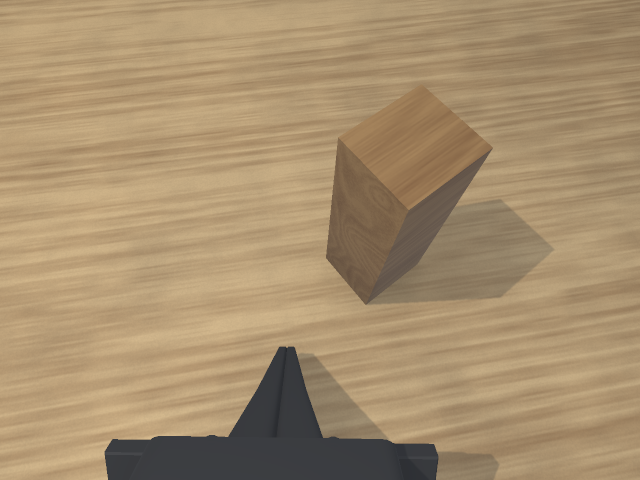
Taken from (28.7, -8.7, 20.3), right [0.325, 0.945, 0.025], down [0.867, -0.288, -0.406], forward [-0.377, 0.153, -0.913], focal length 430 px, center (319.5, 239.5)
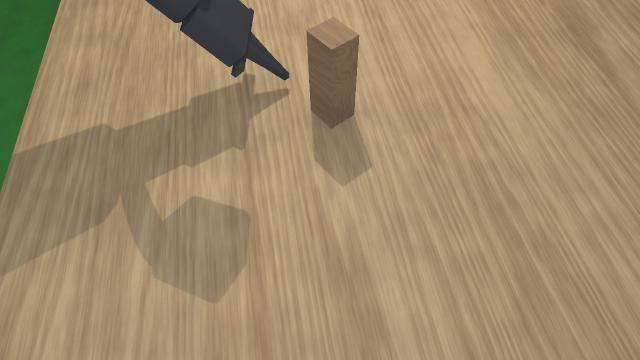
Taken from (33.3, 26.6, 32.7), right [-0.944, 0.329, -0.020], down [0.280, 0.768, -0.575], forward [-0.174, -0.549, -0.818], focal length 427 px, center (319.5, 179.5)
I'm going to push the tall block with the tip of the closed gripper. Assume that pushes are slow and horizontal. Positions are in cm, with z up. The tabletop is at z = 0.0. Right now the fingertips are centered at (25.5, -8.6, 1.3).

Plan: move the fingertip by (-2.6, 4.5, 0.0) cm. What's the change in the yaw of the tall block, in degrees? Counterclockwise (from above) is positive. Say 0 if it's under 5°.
0
